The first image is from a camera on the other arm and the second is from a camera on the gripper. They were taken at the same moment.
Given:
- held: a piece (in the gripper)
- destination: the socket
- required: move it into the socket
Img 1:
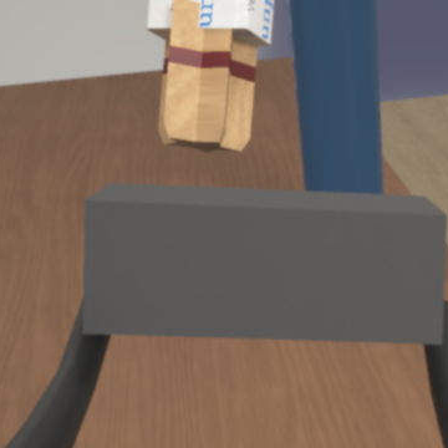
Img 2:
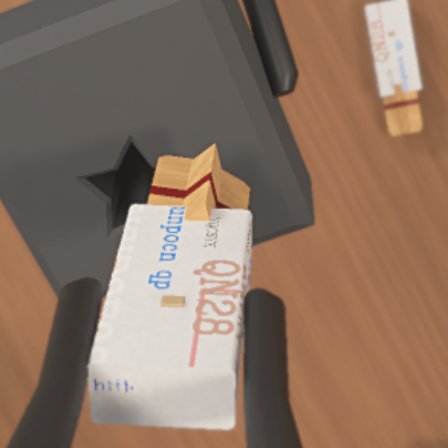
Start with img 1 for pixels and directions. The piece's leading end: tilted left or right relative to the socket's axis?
Left
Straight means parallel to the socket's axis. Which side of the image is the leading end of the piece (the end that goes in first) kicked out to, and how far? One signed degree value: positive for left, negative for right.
3°
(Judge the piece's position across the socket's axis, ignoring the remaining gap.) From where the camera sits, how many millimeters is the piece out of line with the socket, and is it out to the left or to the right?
10.3 mm, to the left
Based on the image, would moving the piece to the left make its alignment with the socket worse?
Yes
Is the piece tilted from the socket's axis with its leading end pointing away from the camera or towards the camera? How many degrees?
0 degrees
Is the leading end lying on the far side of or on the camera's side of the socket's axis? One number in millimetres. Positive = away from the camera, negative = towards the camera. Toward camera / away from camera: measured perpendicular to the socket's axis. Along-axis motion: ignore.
-1.5
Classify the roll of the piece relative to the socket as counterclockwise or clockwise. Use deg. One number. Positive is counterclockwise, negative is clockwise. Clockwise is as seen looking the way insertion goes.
-23
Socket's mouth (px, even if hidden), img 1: x=280, y=209
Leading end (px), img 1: x=200, y=145
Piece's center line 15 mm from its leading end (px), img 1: x=210, y=24
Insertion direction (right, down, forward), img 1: [-0.03, 1.00, 0.06]
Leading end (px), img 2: x=201, y=179
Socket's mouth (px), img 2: x=137, y=192
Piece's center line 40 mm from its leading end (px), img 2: x=165, y=375
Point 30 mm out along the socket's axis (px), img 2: x=117, y=318
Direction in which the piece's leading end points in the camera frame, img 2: [0.01, -0.60, 0.80]
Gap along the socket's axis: 7.4 mm
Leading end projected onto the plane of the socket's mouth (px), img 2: x=203, y=153
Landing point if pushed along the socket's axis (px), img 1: x=198, y=204
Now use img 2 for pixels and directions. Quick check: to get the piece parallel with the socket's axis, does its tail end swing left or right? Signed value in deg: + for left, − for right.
-3
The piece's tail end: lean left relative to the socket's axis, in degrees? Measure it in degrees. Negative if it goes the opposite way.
3
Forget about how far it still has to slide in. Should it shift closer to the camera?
No
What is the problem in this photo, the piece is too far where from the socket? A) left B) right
B
